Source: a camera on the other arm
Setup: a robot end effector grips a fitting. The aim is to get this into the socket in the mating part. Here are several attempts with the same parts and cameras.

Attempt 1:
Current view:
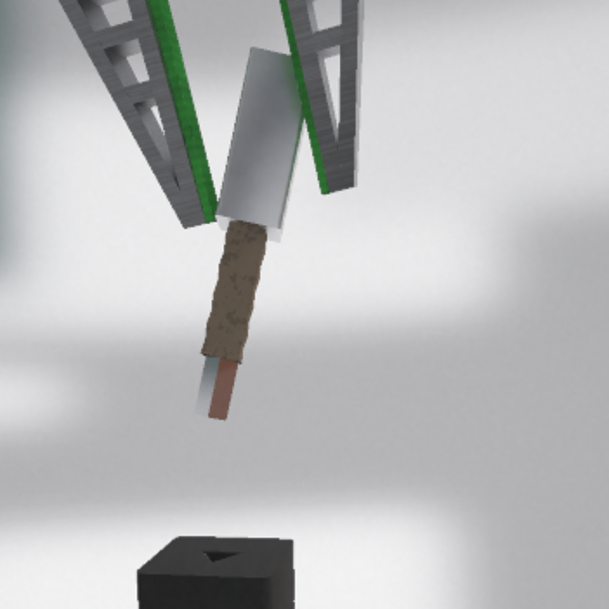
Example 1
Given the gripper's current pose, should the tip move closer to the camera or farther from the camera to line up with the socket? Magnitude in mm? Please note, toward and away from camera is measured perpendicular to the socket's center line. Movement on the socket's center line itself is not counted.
closer, 1.1 mm
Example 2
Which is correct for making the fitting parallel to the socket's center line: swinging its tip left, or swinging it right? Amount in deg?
right, 14.0°
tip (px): [209, 417]
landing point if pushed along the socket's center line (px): [214, 553]
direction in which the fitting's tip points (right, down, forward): [-0.21, 0.98, 0.05]
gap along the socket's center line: 21.3 mm

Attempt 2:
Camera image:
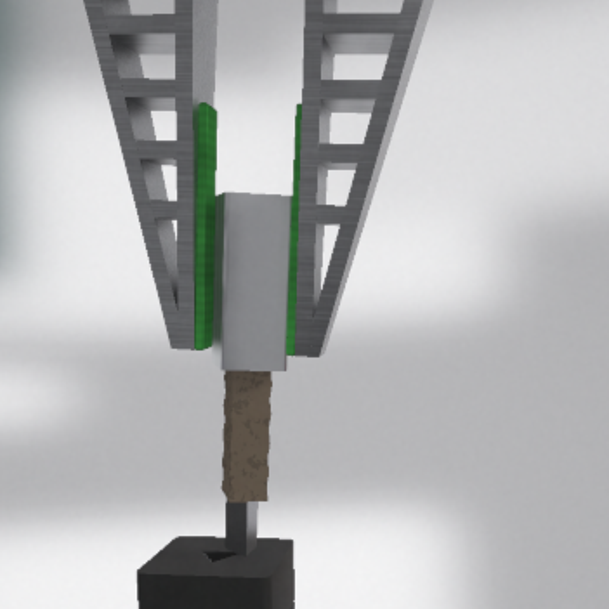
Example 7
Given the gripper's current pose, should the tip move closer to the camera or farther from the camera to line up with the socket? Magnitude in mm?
closer, 0.6 mm
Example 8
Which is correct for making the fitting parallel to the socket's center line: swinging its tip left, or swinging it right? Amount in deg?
right, 3.2°
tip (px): [242, 550]
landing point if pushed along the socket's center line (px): [242, 553]
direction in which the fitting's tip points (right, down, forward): [-0.04, 0.97, 0.22]
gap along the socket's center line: 0.3 mm

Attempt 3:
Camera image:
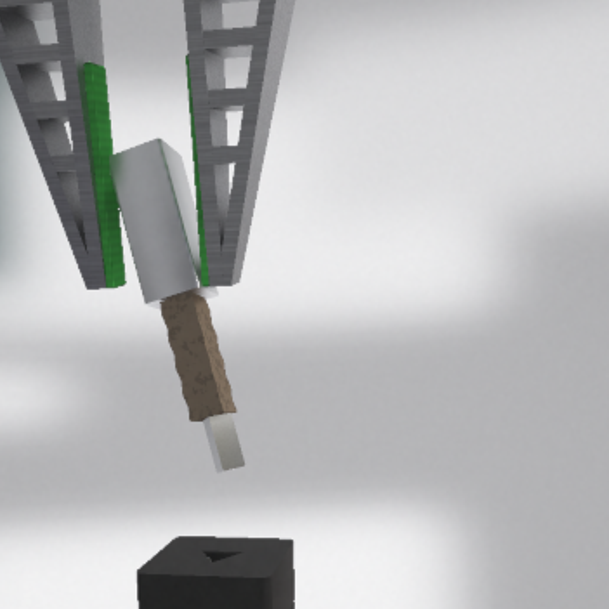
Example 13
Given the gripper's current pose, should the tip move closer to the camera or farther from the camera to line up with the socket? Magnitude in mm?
closer, 9.2 mm
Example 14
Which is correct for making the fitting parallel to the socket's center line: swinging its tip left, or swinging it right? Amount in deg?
left, 13.0°
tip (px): [228, 470]
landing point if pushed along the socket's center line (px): [230, 538]
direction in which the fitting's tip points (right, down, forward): [0.26, 0.97, -0.01]
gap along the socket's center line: 11.5 mm

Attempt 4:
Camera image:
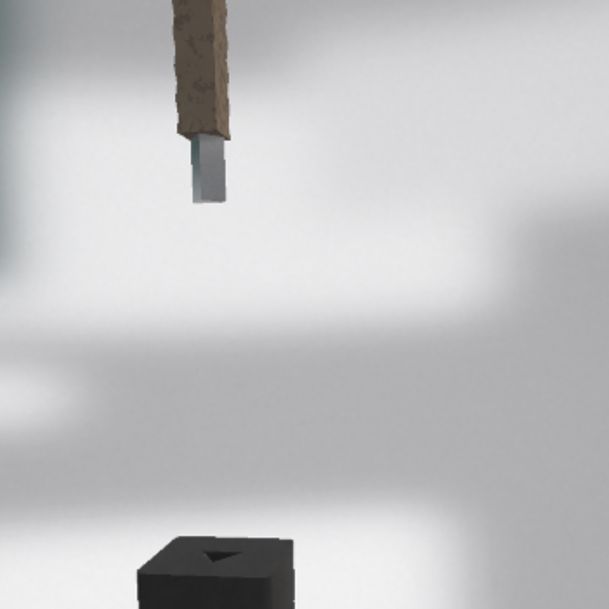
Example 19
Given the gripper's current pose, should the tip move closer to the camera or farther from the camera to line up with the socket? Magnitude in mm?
0.0 mm
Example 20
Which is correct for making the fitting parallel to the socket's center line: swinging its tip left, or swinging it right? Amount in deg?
0.0°
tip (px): [206, 202]
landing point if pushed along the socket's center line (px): [219, 554]
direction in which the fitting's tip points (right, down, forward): [0.02, 0.99, 0.17]
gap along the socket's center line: 52.8 mm

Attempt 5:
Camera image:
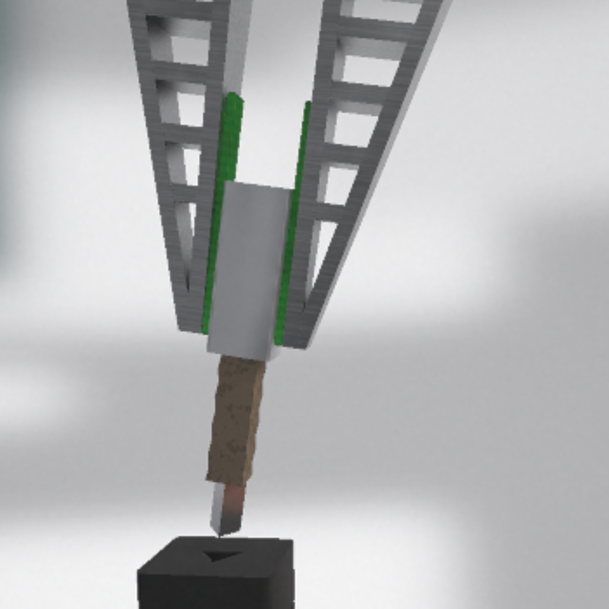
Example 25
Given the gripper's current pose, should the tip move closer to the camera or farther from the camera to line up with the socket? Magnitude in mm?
closer, 4.8 mm
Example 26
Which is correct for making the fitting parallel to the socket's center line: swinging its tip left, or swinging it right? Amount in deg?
right, 8.4°
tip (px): [222, 531]
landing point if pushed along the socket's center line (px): [223, 546]
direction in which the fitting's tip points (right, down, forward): [-0.13, 0.96, 0.24]
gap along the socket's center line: 2.5 mm

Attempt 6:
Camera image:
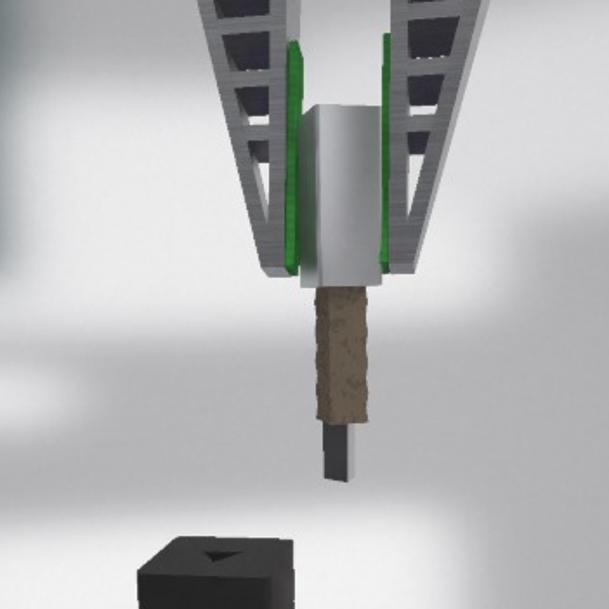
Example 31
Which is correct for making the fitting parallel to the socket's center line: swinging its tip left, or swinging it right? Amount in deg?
0.0°
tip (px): [342, 479]
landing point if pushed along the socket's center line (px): [343, 552]
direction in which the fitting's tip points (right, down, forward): [0.02, 0.99, 0.17]
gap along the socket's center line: 11.5 mm

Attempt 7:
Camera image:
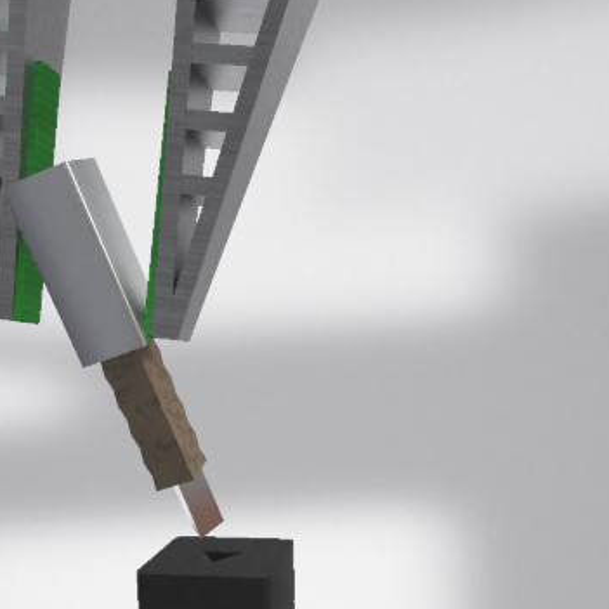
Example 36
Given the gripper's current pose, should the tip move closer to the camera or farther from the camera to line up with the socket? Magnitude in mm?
farther, 6.5 mm
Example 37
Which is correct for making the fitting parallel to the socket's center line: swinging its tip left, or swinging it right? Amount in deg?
left, 20.2°
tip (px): [206, 530]
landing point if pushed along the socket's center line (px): [207, 567]
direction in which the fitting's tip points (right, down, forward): [0.35, 0.89, 0.29]
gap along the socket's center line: 5.7 mm

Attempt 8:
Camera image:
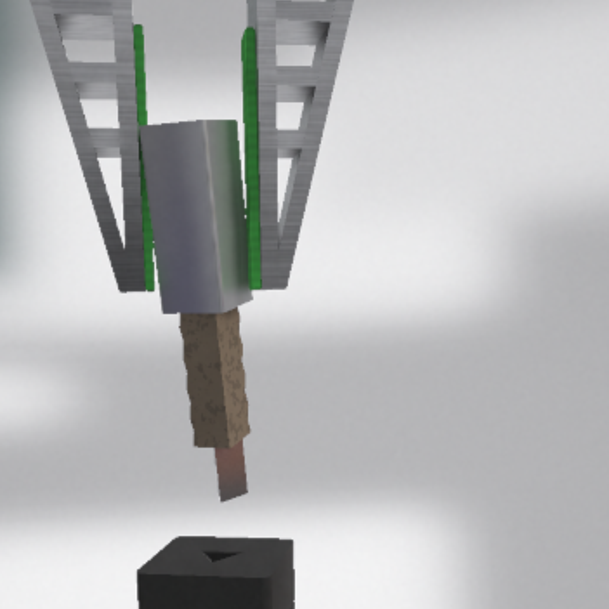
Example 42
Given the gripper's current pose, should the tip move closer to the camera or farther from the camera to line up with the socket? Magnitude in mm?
farther, 1.1 mm
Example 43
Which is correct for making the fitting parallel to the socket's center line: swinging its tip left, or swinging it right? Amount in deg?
left, 4.0°
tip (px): [228, 496]
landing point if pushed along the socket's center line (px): [230, 556]
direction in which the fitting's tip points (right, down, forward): [0.08, 0.94, 0.32]
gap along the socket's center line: 9.5 mm
